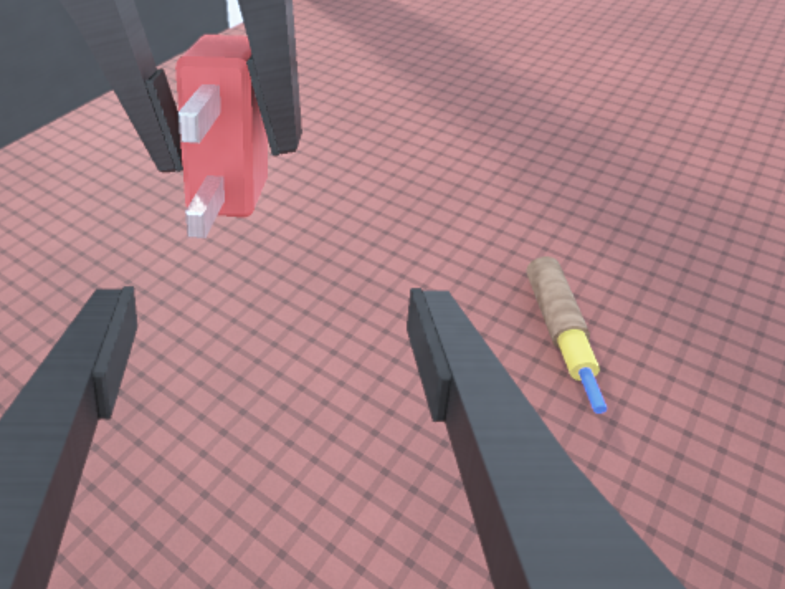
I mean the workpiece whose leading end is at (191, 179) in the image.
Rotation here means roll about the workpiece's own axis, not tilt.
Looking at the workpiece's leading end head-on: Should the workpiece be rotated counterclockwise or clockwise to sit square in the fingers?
counterclockwise
